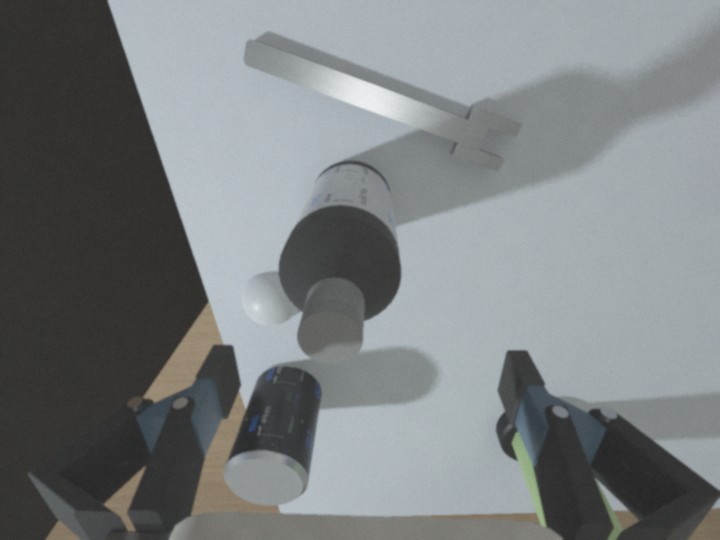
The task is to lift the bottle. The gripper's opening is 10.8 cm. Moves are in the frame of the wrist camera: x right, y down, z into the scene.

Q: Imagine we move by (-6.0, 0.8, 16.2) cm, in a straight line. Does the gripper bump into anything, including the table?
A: No

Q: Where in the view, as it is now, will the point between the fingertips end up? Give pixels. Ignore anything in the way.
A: (292, 327)

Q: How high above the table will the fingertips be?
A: 5.4 cm

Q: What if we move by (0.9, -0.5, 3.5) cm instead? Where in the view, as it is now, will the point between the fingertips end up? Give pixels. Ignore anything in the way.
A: (384, 341)

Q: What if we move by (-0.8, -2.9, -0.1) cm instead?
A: (348, 297)

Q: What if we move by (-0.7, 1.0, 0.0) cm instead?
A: (352, 393)

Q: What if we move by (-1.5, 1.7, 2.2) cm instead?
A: (334, 392)

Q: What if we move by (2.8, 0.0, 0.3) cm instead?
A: (435, 366)

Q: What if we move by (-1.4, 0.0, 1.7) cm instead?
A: (337, 358)

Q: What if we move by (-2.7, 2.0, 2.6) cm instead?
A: (312, 395)

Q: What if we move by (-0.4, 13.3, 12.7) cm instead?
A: (358, 503)
